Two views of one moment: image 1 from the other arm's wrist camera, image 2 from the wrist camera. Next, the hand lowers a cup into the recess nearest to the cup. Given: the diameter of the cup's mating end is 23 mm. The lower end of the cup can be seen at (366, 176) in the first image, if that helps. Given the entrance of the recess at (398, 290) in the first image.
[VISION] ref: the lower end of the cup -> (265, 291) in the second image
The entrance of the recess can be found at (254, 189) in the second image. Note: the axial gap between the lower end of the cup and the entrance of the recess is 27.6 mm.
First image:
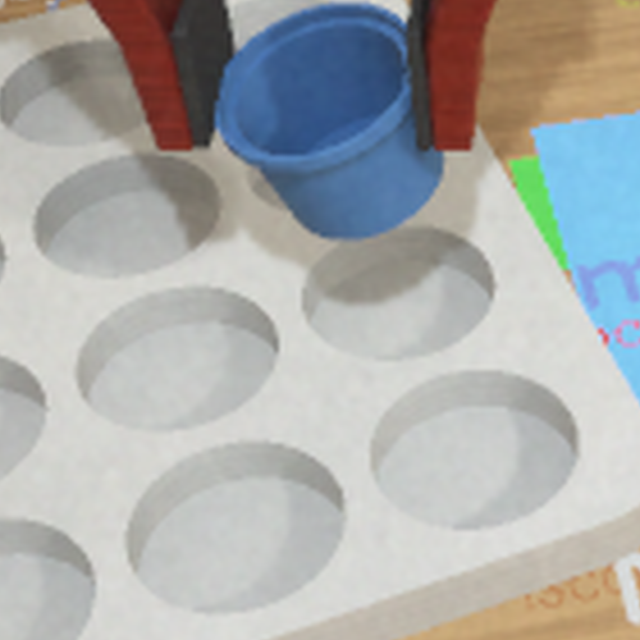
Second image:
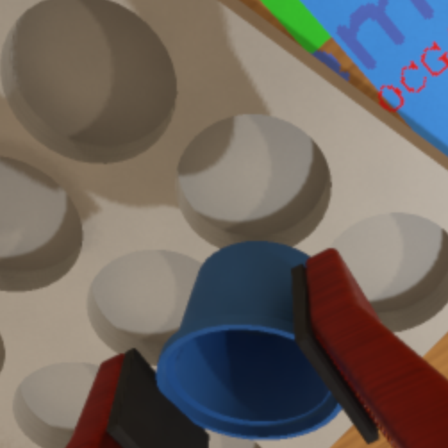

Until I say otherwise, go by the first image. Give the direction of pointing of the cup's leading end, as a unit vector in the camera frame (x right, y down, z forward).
[0.22, 0.59, 0.78]
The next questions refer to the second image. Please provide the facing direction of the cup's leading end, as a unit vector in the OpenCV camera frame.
[0.06, -0.76, 0.65]
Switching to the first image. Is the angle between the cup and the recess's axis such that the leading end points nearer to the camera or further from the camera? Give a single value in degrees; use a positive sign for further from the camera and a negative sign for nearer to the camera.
+5
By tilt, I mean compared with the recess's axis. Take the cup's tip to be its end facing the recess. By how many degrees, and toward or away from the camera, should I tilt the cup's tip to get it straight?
5 degrees, toward the camera.
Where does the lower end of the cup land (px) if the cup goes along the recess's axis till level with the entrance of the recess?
(387, 313)
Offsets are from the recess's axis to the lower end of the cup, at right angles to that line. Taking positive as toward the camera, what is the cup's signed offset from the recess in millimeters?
+4.7 mm
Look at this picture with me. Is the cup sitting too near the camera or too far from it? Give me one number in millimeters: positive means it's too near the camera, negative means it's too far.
+4.7 mm
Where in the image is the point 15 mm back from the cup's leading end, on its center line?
(328, 104)
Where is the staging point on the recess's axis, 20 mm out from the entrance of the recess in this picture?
(384, 193)
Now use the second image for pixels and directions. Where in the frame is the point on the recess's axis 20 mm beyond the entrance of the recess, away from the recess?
(255, 242)
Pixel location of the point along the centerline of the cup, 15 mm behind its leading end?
(255, 361)
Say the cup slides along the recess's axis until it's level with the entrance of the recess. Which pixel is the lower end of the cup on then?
(262, 212)
